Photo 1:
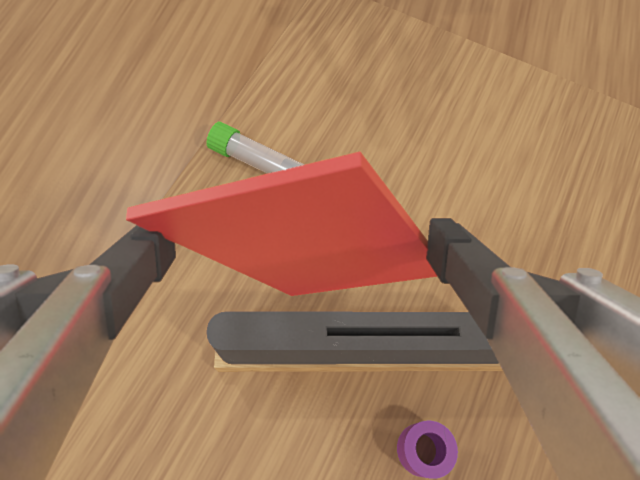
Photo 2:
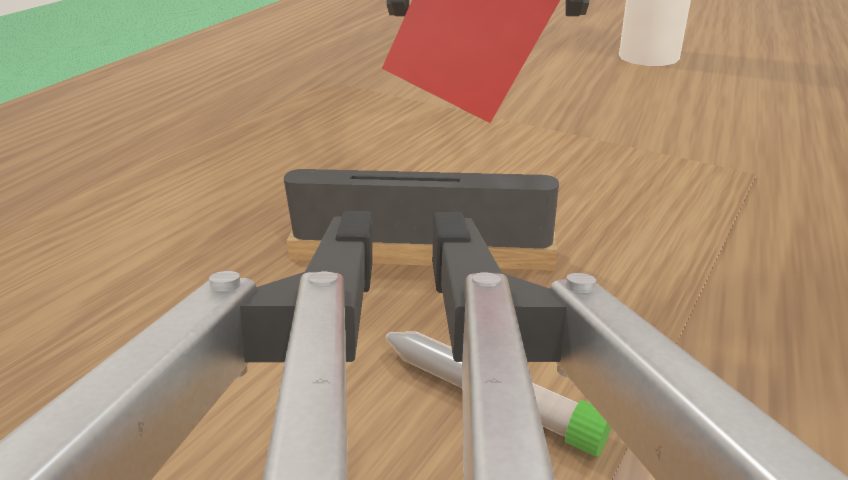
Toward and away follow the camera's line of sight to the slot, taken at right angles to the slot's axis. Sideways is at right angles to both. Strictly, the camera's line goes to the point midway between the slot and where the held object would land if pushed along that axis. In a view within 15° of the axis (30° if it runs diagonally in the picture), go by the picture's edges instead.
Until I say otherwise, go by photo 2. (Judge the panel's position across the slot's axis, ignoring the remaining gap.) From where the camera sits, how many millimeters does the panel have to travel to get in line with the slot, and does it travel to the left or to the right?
17.4 mm, to the left
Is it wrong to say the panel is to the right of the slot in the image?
No
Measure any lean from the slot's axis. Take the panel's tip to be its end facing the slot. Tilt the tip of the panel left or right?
Right
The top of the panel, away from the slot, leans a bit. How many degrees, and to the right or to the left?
27.2° to the right
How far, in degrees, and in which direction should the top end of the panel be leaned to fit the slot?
27.2° to the left
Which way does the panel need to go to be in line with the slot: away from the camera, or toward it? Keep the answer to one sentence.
It needs to go away from the camera.
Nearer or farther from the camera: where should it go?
farther
